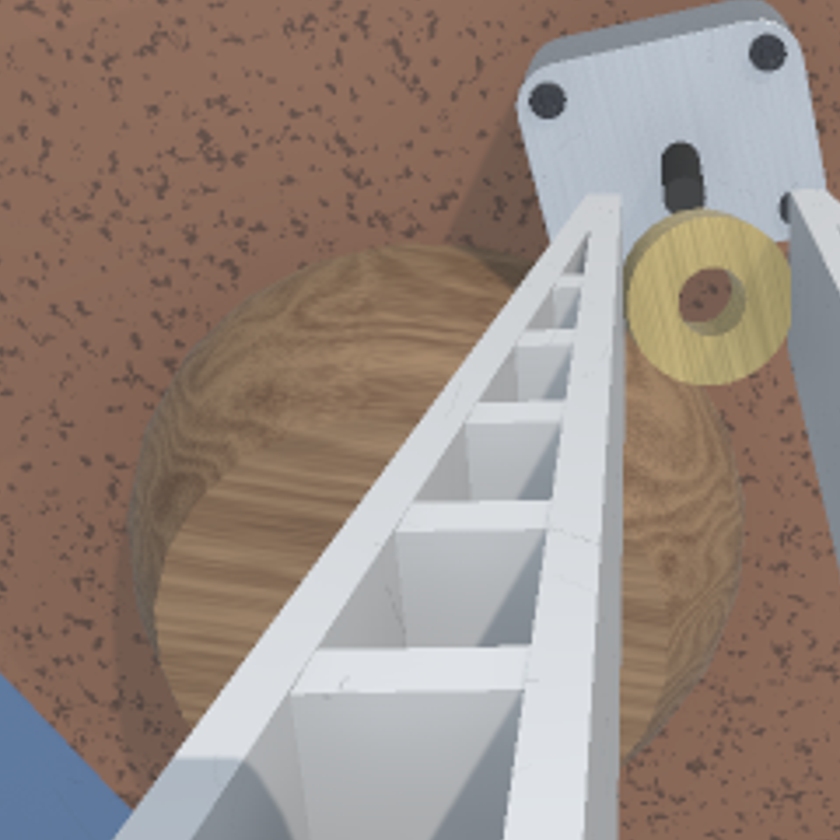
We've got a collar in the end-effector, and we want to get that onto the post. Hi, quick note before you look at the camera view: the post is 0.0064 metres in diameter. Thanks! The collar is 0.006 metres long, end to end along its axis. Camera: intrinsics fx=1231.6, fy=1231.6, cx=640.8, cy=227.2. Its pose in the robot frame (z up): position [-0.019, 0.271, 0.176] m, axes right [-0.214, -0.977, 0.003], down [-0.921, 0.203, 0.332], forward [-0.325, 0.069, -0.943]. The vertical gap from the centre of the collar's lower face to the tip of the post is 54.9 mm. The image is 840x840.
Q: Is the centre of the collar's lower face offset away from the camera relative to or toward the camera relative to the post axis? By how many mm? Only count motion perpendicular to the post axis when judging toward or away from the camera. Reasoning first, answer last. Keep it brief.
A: Leading end at [699, 290], post at [684, 197]
Gap along the axis ≈ 54.9 mm
Pushed straight on, it lands at [681, 147]
Its miss has a component of 50.8 px toward the camera
Scale that way ≈ 6.5 px/mm
Offset = 50.8 / 6.5 = 7.8 mm
Answer: Toward, 7.8 mm

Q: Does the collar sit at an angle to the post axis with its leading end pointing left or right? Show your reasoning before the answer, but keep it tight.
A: Leading end at [699, 290]
10 mm back along its center line: [722, 310]
If it were straight, that would be at [703, 329]
The difference has a component of 20.8 px right
At about 10.39 px/mm, that's 20.8 / 10.39 = 2.0 mm
Its rear end leans asin(2.0 / 10) = 12° that way, so its leading end points left
Answer: Left

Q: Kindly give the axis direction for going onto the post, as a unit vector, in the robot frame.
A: [0.00, 0.00, -1.00]

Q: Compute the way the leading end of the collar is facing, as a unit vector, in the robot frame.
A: [-0.14, 0.21, -0.97]

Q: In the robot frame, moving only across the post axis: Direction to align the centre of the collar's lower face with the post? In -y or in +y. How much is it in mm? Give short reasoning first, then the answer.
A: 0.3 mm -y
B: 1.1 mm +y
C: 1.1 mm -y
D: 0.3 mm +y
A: Move right ≈ -0.4 mm, along [-0.09, -1.00, 0.00]
Move away from the camera ≈ 7.8 mm, along [-1.00, 0.09, 0.00]
y: -0.4 × -1.0 + 7.8 × 0.09 = 1.1 mm
Answer: B

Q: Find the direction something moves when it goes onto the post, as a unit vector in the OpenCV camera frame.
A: [0.00, -0.33, 0.94]

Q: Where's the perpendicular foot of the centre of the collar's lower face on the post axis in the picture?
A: [703, 357]
